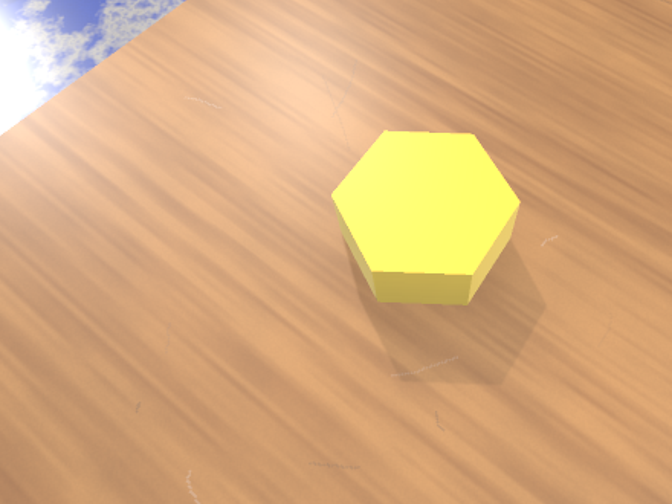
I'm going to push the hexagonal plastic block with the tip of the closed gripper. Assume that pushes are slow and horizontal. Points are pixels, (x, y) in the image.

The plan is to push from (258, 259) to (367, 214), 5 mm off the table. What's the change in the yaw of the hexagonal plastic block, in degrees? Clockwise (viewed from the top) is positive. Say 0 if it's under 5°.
15
